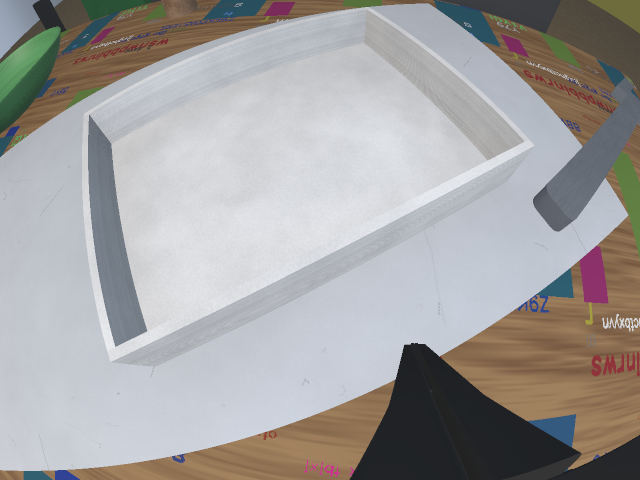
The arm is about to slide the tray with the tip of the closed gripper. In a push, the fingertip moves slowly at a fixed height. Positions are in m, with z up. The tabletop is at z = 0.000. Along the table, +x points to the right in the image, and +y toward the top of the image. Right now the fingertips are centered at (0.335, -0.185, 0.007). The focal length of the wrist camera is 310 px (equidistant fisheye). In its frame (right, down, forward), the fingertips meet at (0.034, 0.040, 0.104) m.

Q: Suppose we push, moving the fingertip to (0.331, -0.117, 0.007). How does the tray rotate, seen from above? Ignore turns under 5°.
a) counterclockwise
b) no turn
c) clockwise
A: a
